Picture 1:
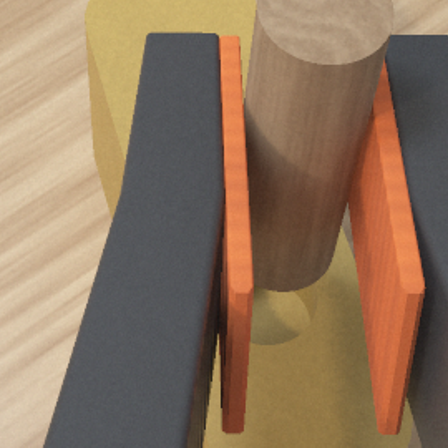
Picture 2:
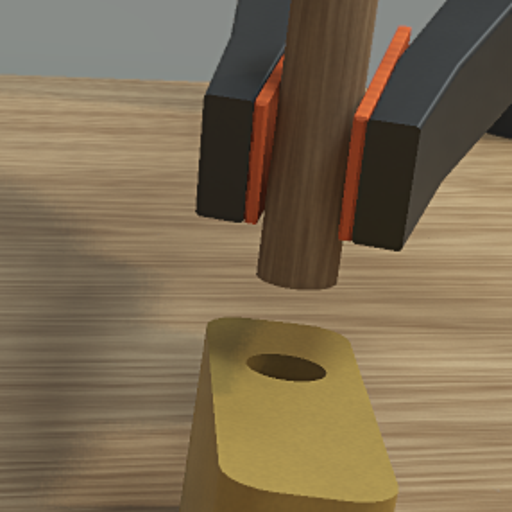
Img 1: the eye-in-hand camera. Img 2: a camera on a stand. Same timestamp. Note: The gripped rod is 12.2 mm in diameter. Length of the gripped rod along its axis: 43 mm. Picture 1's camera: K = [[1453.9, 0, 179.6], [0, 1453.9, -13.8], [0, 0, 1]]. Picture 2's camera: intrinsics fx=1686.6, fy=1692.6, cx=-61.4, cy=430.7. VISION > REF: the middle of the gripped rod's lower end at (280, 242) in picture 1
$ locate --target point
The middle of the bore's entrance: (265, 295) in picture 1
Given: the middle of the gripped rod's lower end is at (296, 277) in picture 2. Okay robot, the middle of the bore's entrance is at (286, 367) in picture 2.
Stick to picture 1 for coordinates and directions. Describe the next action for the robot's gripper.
Swing the gripped rod's top 2° toward the viewer, pivoting on its tip. Move the gripped rod 0.7 mm to the left. Then slide it straight in.
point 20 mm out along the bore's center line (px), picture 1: (277, 219)
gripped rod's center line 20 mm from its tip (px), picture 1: (298, 147)
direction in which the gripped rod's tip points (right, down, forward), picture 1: [-0.04, 0.62, 0.78]
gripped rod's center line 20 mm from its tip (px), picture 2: (314, 148)
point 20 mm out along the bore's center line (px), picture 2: (307, 243)
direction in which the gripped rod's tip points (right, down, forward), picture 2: [-0.05, 0.92, 0.40]
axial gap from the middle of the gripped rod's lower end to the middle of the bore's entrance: 14.5 mm
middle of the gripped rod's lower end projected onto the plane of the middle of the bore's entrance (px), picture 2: (281, 366)
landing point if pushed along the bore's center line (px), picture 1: (271, 296)
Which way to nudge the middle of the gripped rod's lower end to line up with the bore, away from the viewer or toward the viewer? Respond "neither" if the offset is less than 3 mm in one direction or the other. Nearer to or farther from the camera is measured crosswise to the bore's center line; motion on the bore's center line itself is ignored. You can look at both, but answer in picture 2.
neither
